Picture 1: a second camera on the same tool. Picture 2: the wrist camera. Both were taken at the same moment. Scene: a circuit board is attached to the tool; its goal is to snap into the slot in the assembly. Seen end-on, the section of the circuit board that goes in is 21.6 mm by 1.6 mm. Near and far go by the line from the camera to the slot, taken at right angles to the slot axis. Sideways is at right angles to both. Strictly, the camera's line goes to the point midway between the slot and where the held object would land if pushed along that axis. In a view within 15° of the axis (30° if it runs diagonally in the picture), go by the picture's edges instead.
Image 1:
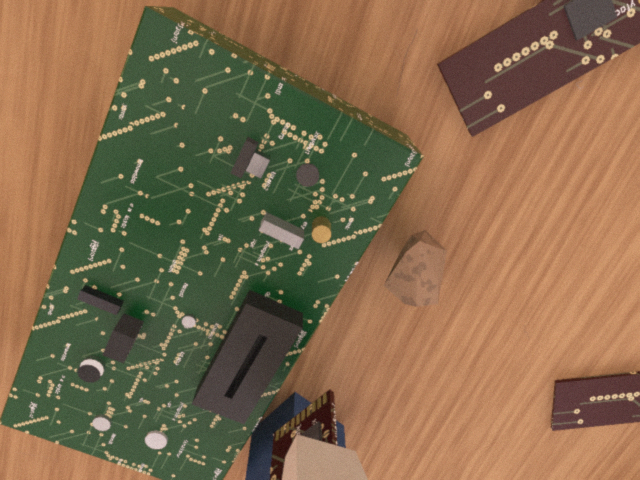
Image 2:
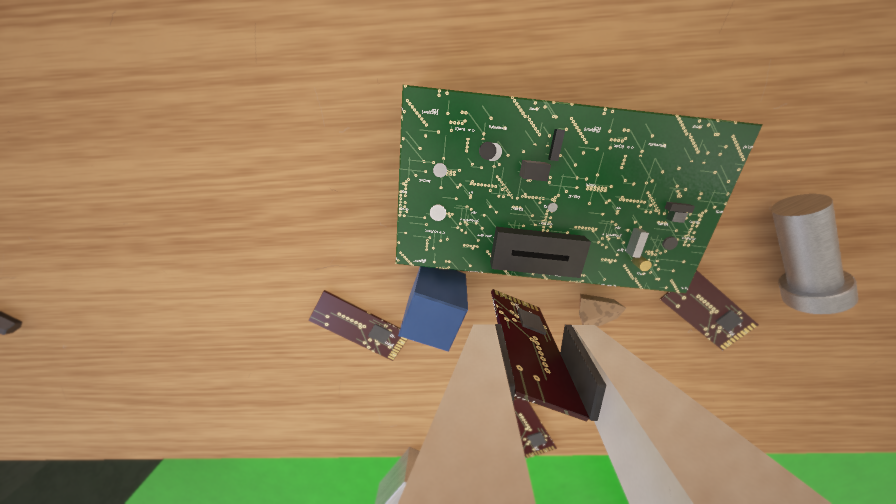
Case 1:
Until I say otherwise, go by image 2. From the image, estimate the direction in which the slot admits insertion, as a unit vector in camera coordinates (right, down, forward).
[0.03, -0.38, 0.92]
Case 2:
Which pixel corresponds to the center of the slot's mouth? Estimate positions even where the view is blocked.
(540, 255)
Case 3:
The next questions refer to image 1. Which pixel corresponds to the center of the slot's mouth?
(245, 367)
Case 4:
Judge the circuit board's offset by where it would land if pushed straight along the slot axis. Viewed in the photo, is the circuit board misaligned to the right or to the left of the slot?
Right
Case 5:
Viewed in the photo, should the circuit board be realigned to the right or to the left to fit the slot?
Left
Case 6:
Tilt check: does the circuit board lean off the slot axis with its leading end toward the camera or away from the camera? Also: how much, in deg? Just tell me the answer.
0°
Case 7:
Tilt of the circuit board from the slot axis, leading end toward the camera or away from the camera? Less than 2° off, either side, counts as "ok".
ok
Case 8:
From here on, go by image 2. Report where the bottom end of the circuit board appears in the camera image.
(515, 299)
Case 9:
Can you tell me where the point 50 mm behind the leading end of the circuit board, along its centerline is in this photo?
(549, 399)
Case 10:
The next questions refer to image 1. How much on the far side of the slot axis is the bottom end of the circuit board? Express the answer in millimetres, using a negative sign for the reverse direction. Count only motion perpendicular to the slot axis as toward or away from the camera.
13.1
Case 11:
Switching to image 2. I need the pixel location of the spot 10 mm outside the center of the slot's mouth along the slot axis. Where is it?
(547, 266)
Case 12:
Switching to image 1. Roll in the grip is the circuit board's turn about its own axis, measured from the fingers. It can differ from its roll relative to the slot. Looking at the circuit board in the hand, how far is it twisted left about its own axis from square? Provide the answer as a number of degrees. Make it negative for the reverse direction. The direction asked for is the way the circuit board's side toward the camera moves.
-24
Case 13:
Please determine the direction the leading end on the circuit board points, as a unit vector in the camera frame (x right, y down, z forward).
[-0.02, -0.41, 0.91]
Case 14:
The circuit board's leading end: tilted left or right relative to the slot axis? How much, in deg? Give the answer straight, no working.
0°
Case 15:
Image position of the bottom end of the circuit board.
(303, 412)
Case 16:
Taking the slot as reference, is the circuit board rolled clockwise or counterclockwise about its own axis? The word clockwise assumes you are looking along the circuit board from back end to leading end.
clockwise
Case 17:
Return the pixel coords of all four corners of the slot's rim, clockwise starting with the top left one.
(259, 334), (267, 337), (231, 399), (223, 396)
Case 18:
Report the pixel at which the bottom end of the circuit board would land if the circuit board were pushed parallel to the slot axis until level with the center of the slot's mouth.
(303, 411)
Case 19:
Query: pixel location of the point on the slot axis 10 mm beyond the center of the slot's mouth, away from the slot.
(240, 394)
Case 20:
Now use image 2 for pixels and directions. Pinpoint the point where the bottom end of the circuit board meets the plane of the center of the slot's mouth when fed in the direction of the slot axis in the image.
(515, 298)
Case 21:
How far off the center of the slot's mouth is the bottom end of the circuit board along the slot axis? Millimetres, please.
0.5 mm
